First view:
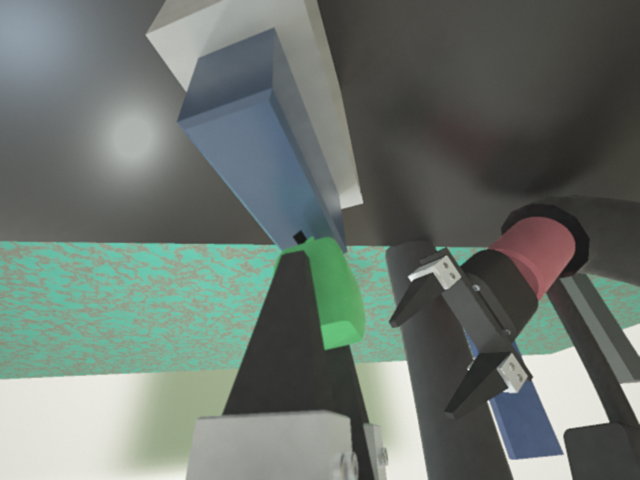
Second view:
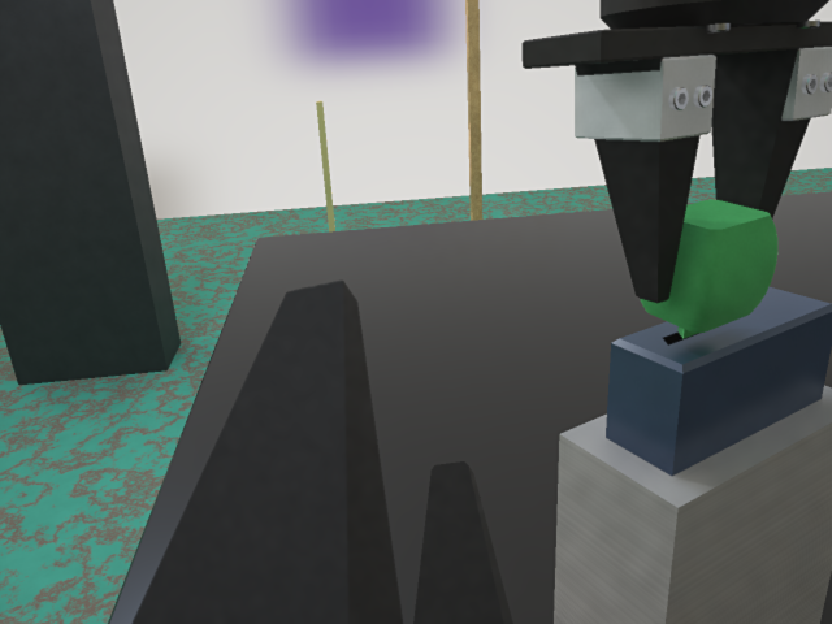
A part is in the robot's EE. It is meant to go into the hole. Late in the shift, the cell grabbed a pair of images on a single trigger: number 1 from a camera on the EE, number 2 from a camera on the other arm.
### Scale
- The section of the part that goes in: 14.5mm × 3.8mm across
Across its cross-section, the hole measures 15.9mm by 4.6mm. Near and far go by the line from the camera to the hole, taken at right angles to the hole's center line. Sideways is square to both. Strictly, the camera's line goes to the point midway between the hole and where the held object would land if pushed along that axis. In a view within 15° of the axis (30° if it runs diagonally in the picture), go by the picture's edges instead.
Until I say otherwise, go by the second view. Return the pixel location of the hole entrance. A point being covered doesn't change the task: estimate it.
(680,335)
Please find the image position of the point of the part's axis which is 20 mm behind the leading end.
(705,263)
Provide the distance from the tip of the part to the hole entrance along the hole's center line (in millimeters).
3.2
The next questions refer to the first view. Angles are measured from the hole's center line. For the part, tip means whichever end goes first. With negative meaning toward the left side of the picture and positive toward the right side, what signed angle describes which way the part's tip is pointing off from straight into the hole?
-4°
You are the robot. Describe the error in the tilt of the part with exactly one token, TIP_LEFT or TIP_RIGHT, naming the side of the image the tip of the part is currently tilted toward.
TIP_LEFT
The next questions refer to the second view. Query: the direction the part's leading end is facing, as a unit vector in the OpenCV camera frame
[0.03, 0.91, 0.42]
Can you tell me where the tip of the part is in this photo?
(694,330)
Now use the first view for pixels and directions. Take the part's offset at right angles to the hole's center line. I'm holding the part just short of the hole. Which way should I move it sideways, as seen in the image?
Left.
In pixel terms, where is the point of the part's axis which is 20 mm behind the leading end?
(321,296)
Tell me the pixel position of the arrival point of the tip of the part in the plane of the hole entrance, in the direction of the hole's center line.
(313,239)
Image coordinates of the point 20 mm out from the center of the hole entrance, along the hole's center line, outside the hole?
(305,290)
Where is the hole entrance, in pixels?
(302,242)
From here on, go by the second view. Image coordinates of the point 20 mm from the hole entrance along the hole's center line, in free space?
(687,269)
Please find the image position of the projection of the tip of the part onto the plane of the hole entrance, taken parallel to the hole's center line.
(693,340)
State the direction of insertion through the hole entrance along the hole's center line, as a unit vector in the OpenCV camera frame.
[0.05, 0.93, 0.37]
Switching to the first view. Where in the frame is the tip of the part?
(313,246)
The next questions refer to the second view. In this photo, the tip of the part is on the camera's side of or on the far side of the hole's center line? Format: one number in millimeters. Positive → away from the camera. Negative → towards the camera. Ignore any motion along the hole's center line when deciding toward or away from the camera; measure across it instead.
-2.4
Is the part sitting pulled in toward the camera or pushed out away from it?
Pulled in toward the camera, 2.4 mm.
